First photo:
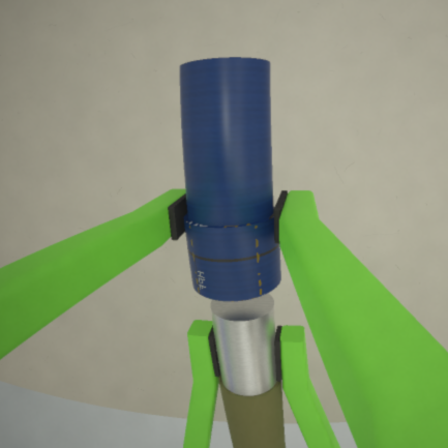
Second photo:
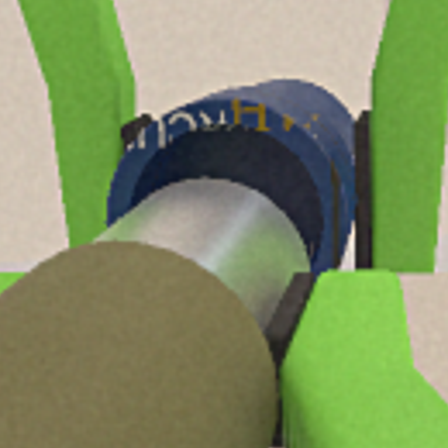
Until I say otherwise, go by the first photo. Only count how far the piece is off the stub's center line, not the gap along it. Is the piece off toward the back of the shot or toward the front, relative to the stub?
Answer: Toward the front
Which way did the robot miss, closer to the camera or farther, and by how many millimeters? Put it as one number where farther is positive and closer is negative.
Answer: -3.8 mm
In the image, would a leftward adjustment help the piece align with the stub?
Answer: No
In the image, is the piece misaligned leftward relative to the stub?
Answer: Yes
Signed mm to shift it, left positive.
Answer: -1.1 mm
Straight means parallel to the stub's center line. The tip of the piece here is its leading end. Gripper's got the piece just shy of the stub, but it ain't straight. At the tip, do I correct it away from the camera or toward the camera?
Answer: Away
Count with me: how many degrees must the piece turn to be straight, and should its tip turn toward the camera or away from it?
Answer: 2 degrees, away from the camera.
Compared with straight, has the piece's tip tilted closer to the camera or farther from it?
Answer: Closer to the camera.
